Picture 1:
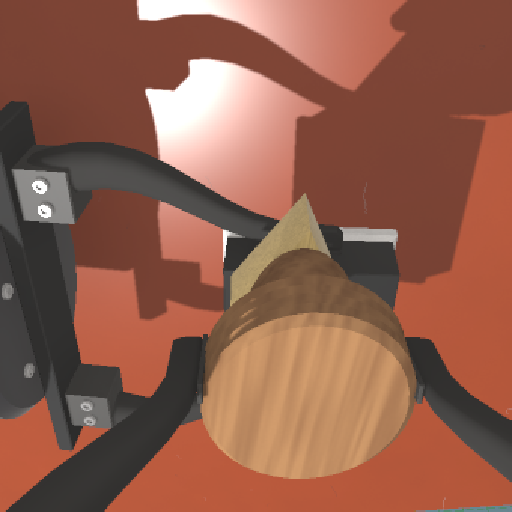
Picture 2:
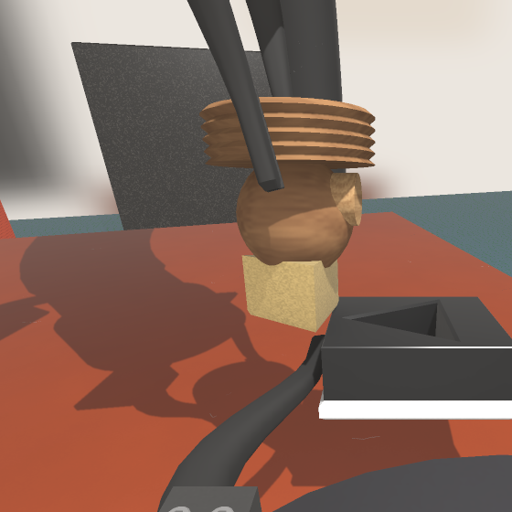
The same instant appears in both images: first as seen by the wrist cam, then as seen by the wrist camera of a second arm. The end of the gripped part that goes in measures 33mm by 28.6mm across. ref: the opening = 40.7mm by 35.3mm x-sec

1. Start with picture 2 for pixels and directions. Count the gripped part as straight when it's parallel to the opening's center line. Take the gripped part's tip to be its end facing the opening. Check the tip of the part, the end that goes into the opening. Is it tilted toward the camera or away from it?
Toward the camera
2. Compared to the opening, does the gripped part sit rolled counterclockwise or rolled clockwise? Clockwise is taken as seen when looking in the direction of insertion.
clockwise
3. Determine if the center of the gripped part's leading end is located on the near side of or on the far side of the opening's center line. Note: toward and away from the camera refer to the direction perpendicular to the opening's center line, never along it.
near side
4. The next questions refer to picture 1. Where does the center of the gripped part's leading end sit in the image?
(293, 250)
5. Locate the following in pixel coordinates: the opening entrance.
(305, 348)
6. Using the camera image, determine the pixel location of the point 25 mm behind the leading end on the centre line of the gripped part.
(298, 304)
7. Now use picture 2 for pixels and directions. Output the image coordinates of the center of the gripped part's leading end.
(301, 316)
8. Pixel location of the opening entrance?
(412, 317)
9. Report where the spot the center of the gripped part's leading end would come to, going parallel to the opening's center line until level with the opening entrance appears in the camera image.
(302, 323)
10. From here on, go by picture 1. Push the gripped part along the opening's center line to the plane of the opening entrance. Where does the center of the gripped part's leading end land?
(293, 246)
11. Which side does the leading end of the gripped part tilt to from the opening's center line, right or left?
left
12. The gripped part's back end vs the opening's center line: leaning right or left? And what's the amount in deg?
3° right
